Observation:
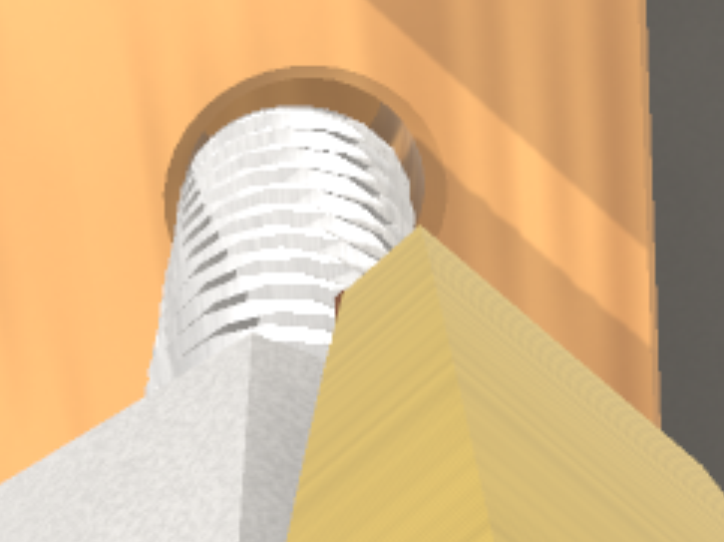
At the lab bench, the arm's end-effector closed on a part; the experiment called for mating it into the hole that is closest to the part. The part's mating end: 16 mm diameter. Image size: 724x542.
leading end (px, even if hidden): (295, 204)
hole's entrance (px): (306, 199)
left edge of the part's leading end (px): (189, 216)
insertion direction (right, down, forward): [-0.08, -0.29, 0.95]
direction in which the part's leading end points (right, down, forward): [-0.01, -0.38, 0.92]
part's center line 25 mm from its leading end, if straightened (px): (324, 406)
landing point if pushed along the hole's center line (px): (293, 188)

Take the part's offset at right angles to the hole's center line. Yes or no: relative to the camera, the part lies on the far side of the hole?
No

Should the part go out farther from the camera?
Yes

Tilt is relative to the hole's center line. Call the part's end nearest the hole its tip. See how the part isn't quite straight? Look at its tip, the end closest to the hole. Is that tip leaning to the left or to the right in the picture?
Right

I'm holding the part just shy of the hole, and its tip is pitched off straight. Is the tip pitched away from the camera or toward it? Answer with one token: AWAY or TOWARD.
TOWARD

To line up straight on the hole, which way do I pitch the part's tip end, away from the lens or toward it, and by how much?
Away from the lens, 5°
